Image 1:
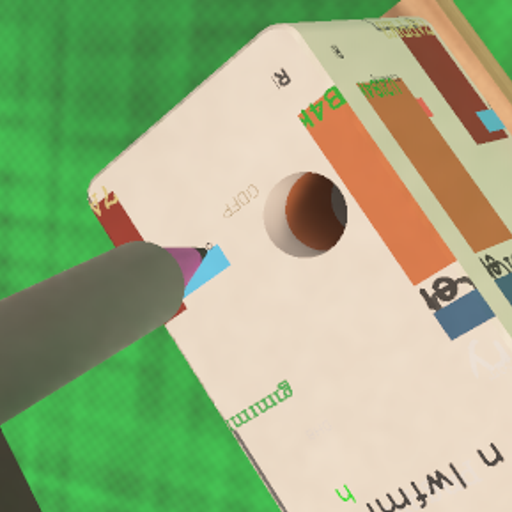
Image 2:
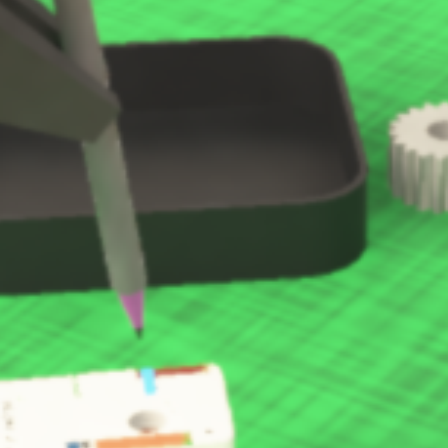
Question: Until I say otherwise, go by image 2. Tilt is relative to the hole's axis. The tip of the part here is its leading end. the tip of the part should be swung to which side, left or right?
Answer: left

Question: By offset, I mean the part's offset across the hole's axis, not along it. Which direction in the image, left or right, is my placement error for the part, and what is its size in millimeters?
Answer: Left, 0.9 mm

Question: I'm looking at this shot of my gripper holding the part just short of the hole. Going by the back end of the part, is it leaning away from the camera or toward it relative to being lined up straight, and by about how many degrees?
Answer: Toward the camera, 8°

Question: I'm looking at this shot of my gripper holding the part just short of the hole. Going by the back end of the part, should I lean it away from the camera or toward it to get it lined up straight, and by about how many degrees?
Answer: Away from the camera, 8°
